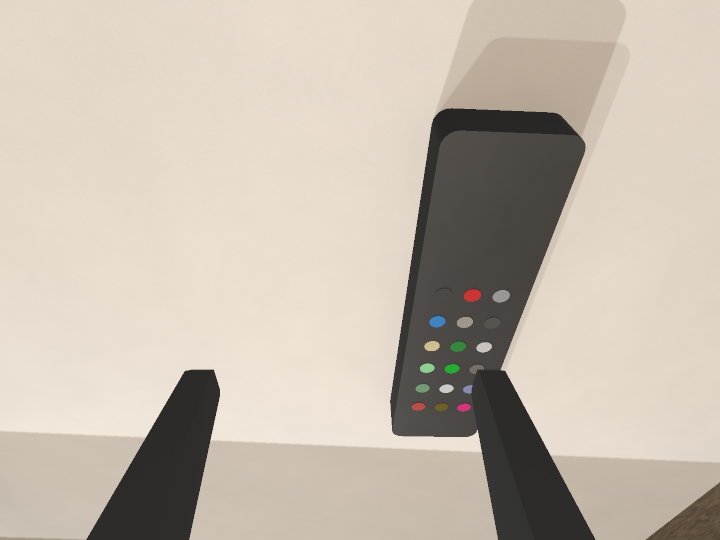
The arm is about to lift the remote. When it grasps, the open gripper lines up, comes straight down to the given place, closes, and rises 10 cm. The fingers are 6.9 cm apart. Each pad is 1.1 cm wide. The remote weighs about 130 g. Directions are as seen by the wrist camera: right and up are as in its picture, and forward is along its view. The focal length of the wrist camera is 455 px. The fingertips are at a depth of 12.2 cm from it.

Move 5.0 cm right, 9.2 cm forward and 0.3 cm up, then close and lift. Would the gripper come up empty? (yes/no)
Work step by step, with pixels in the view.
Open fingertips: (385, 326) and (531, 326)
Their height above the table: 0.9 cm
Way in: clear.
The fingers overlap it by 1.0 cm from their tips.
Width at the pads: 4.7 cm
Once gripped, the pads press on it head-on.
Weight: about 130 g
Center of mass: (459, 312), 1.0 cm horizontally from the middle of where it's gripped
The pads can hold that.
Answer: no

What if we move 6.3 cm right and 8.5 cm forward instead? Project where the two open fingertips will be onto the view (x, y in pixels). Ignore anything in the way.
(415, 334) and (566, 334)

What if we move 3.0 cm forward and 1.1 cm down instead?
(245, 391) and (451, 391)

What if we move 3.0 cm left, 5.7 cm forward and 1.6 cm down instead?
(186, 384) and (361, 384)

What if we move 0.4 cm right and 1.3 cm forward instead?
(243, 369) and (475, 369)
